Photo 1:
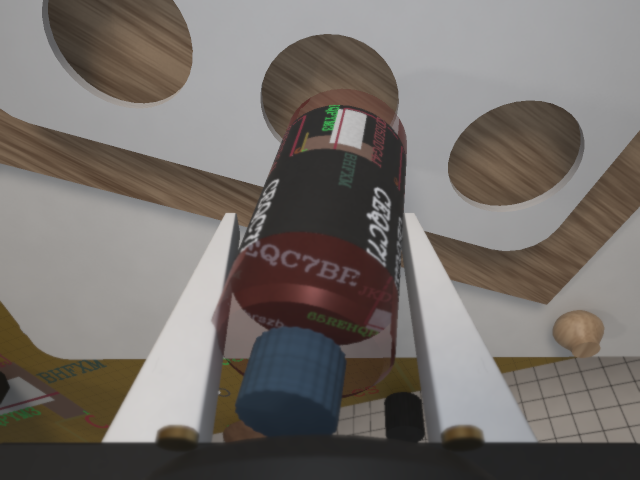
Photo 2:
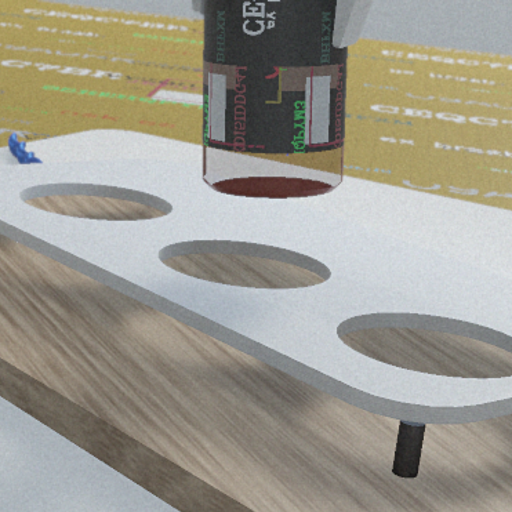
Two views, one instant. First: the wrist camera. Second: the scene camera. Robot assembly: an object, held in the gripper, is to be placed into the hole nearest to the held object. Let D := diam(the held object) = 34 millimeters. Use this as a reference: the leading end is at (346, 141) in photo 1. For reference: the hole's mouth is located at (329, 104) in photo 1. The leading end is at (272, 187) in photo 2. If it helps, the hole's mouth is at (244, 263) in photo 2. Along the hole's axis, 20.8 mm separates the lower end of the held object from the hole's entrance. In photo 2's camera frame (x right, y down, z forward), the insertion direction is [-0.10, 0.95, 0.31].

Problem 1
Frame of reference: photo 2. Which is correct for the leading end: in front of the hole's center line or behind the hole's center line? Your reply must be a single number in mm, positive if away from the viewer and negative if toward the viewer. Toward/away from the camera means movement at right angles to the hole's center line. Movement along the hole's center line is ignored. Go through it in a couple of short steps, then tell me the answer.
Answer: Photo 2: leading end at (272, 187), hole at (244, 263)
Photo 1: leading end at (346, 141), hole at (329, 104)
Let g be the gap along the axis, d the offset away from photo 2's camera, and s the offset to the right in photo 2
s ≈ 4.6 mm
In photo 2 it looks 19.1 mm out along the axis: 0.97 g + 0.26 d = 19.1
In photo 1 it looks 9.7 mm out along the axis: 0.45 g - 0.73 d - 0.51 s = 9.7
Solving: g = 20.7 mm, d = -3.7 mm
Answer: -3.7
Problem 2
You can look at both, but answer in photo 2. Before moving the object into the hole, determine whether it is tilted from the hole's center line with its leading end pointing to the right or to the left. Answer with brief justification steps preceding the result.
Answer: Leading end at (272, 187)
30 mm back along its center line: (275, 62)
If it were straight, that would be at (287, 63)
The difference has a component of 12.6 px to the left
At about 4.23 px/mm, that's 12.6 / 4.23 = 3.0 mm
Its rear end leans asin(3.0 / 30) = 6° that way, so its leading end points to the right
Answer: right
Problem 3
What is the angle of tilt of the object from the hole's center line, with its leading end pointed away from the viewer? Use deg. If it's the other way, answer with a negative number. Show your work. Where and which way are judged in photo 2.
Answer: If it were straight, the object would be seen about 78° from end-on
It's seen about 80° from end-on
Its rear end leans 80 - 78 = 2° away from the viewer, so its leading end points toward the viewer
Answer: -2
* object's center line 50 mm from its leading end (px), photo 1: (318, 267)
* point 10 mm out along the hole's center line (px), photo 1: (327, 119)
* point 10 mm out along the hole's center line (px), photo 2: (248, 224)
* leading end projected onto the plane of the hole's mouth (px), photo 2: (262, 269)
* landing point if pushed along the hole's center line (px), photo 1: (347, 107)
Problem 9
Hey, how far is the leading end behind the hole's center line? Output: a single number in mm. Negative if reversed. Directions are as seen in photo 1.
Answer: +0.7
